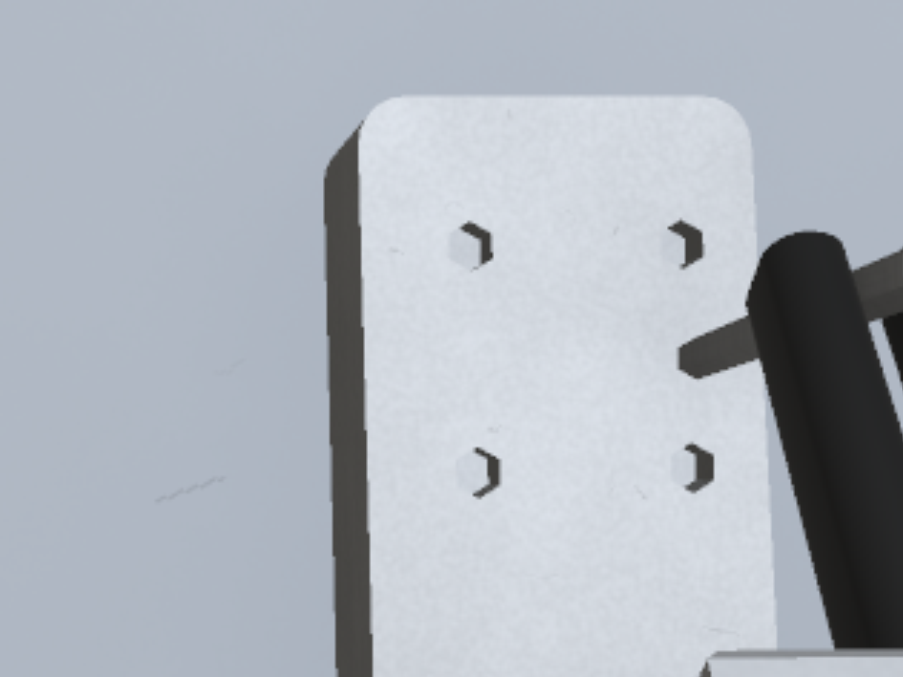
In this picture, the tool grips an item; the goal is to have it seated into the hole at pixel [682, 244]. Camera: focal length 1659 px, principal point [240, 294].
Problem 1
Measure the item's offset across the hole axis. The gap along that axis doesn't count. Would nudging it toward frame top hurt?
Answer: No

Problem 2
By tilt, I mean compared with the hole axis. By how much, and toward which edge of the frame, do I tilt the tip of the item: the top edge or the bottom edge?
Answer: 3.8° toward the top edge

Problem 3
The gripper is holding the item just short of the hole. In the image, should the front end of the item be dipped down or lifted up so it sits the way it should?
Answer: up

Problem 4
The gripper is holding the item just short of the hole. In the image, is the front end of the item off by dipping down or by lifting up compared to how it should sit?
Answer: down

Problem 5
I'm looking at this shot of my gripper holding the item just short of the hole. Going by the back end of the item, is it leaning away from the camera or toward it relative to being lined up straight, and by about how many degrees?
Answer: Toward the camera, 4.9°

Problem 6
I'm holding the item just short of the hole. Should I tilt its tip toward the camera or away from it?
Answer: Toward the camera.

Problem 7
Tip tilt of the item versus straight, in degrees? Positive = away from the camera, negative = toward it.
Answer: +4.9°
